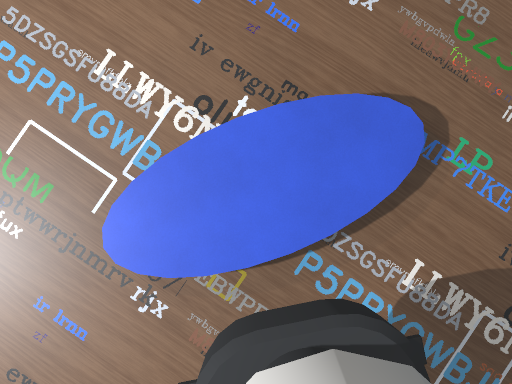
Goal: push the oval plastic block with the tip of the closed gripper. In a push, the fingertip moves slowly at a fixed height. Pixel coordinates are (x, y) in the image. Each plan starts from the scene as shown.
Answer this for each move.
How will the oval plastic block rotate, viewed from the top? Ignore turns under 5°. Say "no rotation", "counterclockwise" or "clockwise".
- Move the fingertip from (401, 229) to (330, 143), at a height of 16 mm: counterclockwise
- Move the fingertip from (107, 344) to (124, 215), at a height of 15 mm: clockwise
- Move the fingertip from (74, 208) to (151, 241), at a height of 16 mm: counterclockwise
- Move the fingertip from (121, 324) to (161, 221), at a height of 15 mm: clockwise
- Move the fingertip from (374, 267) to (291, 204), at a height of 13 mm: no rotation
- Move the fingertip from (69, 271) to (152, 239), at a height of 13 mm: no rotation
